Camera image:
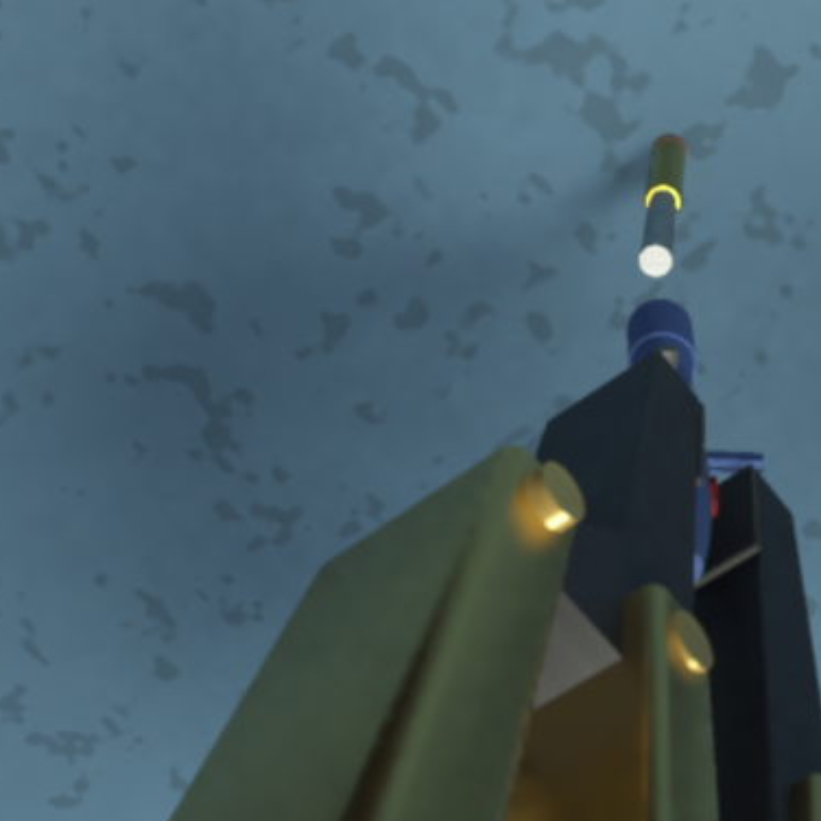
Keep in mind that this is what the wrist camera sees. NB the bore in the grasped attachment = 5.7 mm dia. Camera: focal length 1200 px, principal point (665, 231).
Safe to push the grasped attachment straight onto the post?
Not yet. Swing the grasped attachment's back end 4.0° left, pivoting on its leading end. Shift the grasped attachment 1.8 mm left. Then slide it straight on.
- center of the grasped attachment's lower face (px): (659, 328)
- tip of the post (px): (655, 261)
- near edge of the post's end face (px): (657, 246)
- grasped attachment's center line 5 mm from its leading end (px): (660, 342)
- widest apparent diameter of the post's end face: 32 px
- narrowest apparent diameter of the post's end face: 30 px
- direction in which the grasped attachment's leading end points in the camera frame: [-0.03, -0.33, 0.94]
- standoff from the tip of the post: 24.5 mm
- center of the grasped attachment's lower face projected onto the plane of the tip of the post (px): (666, 264)
